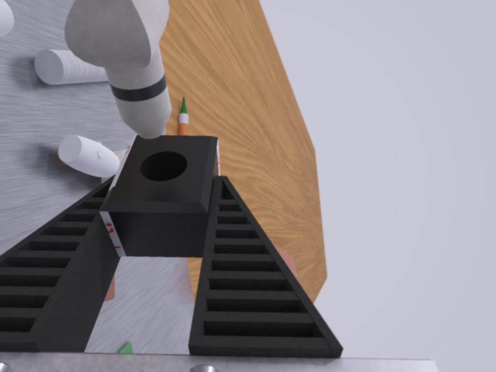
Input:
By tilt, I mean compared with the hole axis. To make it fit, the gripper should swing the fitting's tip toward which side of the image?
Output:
Left

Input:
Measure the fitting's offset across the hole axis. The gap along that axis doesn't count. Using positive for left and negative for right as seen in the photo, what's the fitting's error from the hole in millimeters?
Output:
+1.3 mm

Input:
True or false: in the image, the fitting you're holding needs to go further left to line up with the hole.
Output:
False

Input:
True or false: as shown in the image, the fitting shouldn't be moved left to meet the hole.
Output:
True

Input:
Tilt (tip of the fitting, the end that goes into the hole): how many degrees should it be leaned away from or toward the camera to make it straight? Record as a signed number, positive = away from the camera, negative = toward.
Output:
-2.5°
